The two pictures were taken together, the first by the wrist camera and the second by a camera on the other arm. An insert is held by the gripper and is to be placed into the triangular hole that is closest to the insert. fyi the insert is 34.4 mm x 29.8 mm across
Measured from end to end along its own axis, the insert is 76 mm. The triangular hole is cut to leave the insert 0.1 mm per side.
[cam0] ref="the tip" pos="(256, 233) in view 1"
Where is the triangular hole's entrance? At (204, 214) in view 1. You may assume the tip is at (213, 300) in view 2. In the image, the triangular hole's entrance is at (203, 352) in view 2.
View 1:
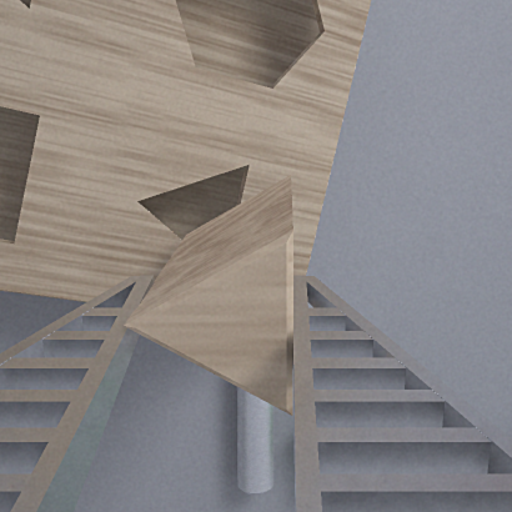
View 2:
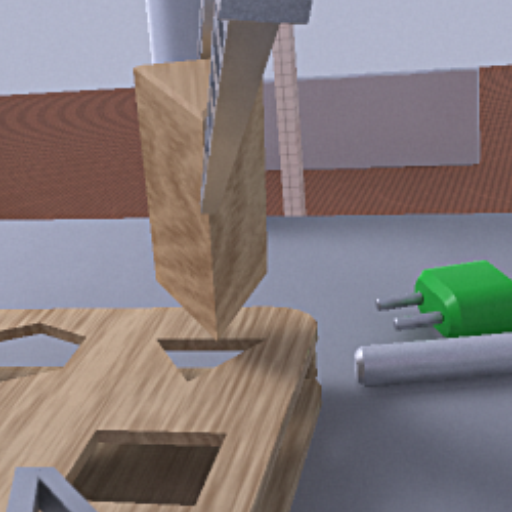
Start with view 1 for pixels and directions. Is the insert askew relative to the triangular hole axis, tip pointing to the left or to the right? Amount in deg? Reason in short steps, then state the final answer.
Tip at (256, 233)
50 mm back along its center line: (245, 284)
If it were straight, that would be at (323, 274)
The difference has a component of 73.5 px to the left
At about 4.42 px/mm, that's 73.5 / 4.42 = 16.6 mm
Its back end leans asin(16.6 / 50) = 19° that way, so its tip points to the right
Answer: 19 deg right

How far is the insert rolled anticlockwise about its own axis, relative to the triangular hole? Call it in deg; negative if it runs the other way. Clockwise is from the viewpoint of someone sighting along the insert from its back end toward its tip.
14

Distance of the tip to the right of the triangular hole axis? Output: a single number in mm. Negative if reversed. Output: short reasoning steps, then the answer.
Tip at (256, 233), triangular hole at (204, 214)
Gap along the axis ≈ 11.6 mm
Pushed straight in, it lands at (245, 226)
Its miss has a component of 40.4 px to the right
Scale that way ≈ 3.26 px/mm
Offset = 40.4 / 3.26 = 12.4 mm
Answer: 12.4

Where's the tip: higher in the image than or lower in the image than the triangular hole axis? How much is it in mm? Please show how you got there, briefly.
Tip at (256, 233), triangular hole at (204, 214)
Gap along the axis ≈ 11.6 mm
Pushed straight in, it lands at (245, 226)
Its miss has a component of 14.7 px toward the bottom of the picture
Scale that way ≈ 3.29 px/mm
Offset = 14.7 / 3.29 = 4.5 mm
Answer: 4.5 mm lower

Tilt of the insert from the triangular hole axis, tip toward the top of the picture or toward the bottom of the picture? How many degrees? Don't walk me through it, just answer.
2 deg up

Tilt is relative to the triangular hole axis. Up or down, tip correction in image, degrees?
Down 2°
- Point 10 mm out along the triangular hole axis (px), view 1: (212, 219)
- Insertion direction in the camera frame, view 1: [-0.33, -0.15, 0.93]
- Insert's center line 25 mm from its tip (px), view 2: (209, 234)
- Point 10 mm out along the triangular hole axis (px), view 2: (200, 321)
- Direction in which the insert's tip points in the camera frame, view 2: [0.11, 0.72, 0.68]
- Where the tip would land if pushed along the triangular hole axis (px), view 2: (217, 335)

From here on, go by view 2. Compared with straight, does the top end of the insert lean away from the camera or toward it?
toward

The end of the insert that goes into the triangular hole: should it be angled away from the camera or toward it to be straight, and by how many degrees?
Toward the camera, 19°
